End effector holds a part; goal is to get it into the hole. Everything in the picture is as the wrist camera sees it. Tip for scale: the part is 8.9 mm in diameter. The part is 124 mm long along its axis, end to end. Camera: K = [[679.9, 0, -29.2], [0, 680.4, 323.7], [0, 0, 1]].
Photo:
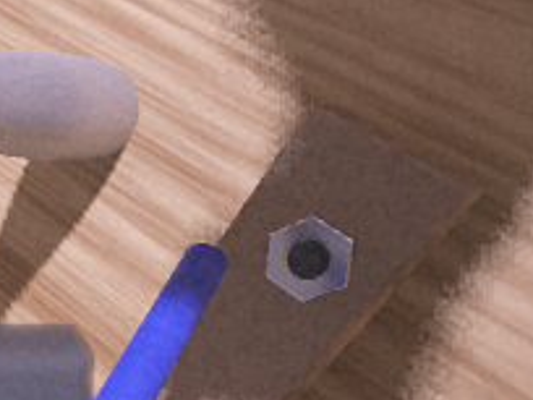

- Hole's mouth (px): (306, 260)
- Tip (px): (205, 261)
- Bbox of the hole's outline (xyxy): [285, 240, 328, 280]
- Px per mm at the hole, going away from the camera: 4.7
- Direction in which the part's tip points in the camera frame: [0.53, -0.62, 0.58]
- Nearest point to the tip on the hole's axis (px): (255, 278)
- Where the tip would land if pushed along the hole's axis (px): (261, 246)

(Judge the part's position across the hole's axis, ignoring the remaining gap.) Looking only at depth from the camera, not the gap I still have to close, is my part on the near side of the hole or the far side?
It's on the far side.

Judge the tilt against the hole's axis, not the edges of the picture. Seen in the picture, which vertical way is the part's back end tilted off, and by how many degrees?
Down, 27.3°
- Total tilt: 28.1°
